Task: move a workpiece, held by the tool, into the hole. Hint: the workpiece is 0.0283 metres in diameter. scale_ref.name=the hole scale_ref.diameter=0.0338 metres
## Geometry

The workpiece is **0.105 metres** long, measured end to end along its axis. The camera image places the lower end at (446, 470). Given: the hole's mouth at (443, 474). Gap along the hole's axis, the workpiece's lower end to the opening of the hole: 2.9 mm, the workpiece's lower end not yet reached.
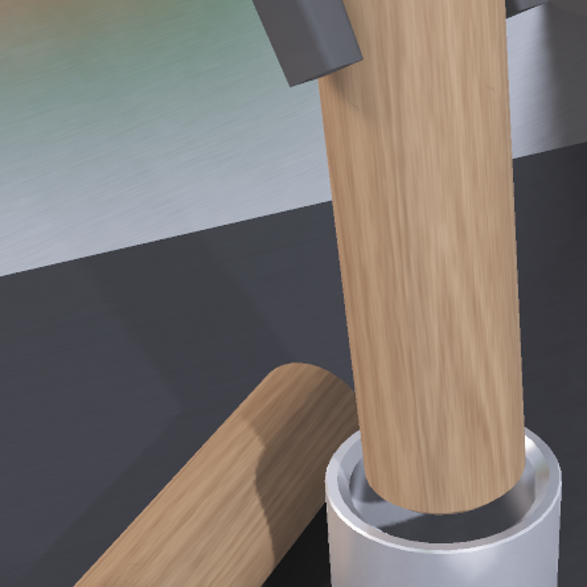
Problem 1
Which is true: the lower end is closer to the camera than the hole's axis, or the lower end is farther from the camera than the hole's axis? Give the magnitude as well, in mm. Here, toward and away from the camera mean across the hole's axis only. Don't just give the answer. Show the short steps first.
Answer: Lower end at (446, 470), hole at (443, 474)
Gap along the axis ≈ 2.9 mm
Pushed straight in, it lands at (446, 483)
Its miss has a component of 9.8 px closer to the camera
Scale that way ≈ 3.49 px/mm
Offset = 9.8 / 3.49 = 2.8 mm
Answer: closer, 2.8 mm

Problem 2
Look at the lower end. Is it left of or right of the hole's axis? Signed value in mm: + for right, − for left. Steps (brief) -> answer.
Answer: Lower end at (446, 470), hole at (443, 474)
Gap along the axis ≈ 2.9 mm
Pushed straight in, it lands at (446, 483)
Its miss has a component of 2.4 px right
Scale that way ≈ 5.64 px/mm
Offset = 2.4 / 5.64 = 0.4 mm
Answer: 0.4

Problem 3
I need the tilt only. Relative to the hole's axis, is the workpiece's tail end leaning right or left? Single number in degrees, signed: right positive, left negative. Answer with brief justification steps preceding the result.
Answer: Lower end at (446, 470)
50 mm back along its center line: (425, 217)
If it were straight, that would be at (443, 218)
The difference has a component of 18.8 px left
At about 6.37 px/mm, that's 18.8 / 6.37 = 3.0 mm
Its tail end leans asin(3.0 / 50) = 3° that way, so its lower end points right
Answer: -3

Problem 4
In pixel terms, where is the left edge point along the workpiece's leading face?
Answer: (377, 474)

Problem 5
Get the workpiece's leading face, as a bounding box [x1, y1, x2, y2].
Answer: [377, 430, 514, 514]

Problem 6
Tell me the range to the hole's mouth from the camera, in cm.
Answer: 26.6 cm

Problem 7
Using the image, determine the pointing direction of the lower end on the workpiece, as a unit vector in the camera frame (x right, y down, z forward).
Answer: [0.05, 0.84, 0.55]

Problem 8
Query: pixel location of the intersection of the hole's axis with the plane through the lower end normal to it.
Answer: (443, 461)
